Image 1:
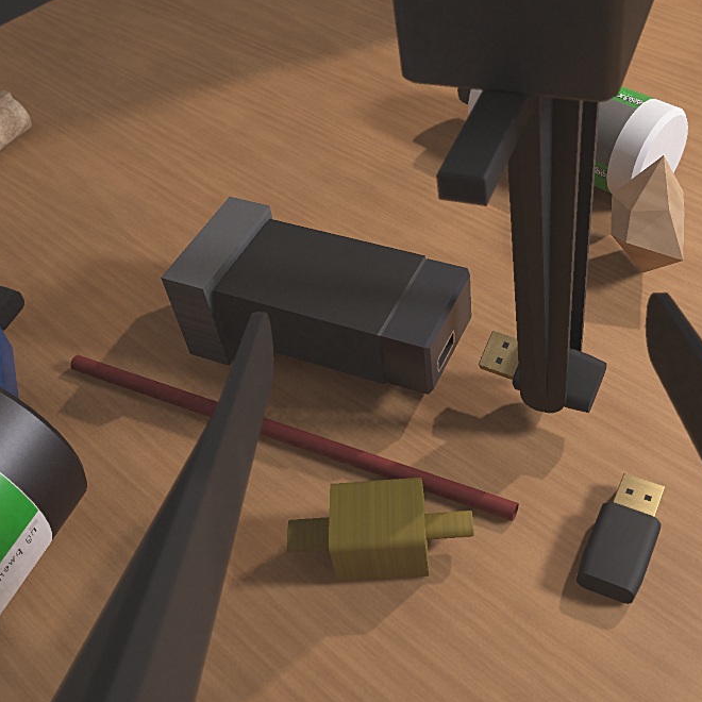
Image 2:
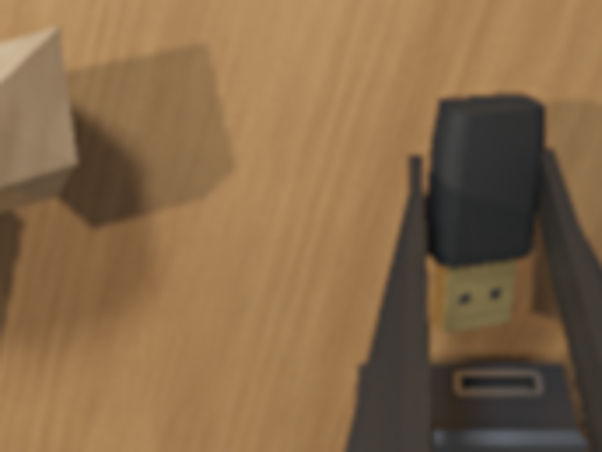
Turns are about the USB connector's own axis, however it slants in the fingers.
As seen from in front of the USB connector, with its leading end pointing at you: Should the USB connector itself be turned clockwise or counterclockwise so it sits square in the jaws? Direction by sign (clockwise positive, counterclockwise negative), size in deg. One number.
-24
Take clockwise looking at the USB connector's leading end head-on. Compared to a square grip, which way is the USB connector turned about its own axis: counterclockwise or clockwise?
Clockwise
